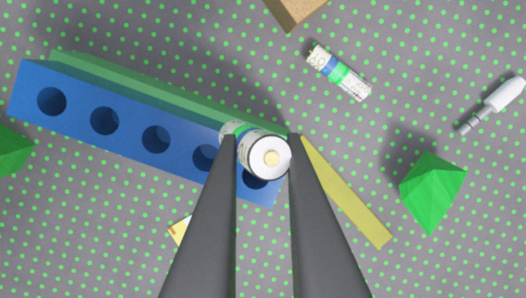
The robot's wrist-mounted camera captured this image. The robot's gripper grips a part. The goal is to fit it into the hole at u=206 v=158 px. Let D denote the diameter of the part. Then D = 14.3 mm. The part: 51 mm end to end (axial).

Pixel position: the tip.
(235, 137)
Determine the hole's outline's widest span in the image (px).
29 px
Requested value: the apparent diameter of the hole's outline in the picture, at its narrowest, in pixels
28 px
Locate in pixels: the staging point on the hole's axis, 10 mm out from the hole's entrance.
(204, 161)
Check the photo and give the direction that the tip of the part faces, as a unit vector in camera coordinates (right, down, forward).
[-0.27, -0.15, 0.95]
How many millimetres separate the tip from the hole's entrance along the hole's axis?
Can't tell exactly from nearly end-on: about 35 to 58 mm. A side view would settle it.
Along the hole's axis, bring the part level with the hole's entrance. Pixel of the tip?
(239, 124)
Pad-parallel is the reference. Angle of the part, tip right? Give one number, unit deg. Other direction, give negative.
-15
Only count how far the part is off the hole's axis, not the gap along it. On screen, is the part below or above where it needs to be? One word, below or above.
above
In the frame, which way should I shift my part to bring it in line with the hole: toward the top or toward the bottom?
bottom
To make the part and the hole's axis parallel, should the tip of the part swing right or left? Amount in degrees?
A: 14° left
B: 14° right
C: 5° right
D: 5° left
B
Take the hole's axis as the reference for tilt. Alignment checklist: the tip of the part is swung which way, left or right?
left
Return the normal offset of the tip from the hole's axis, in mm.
24.5 mm
